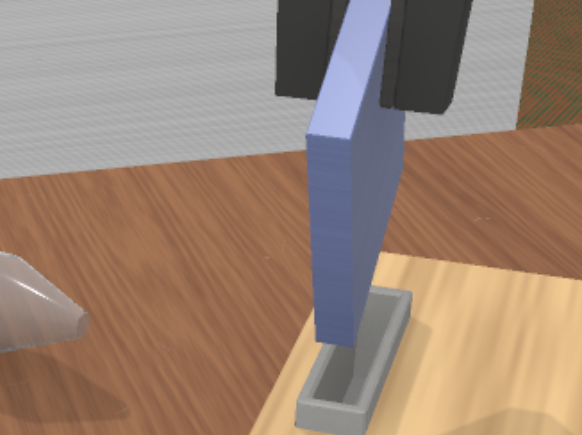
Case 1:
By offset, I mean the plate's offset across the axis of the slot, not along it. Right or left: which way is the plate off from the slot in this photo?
It's off to the left.

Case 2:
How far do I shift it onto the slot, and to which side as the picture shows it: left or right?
1.1 mm to the right

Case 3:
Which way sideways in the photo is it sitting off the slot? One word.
left

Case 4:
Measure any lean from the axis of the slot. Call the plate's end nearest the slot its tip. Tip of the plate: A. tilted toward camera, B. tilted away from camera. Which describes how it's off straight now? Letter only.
B

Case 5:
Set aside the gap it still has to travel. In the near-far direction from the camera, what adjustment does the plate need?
Move it nearer the camera.

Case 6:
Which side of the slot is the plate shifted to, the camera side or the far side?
The far side, 1.8 mm.

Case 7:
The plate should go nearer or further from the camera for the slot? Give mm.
Nearer, 1.8 mm.

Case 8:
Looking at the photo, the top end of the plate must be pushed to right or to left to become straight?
right
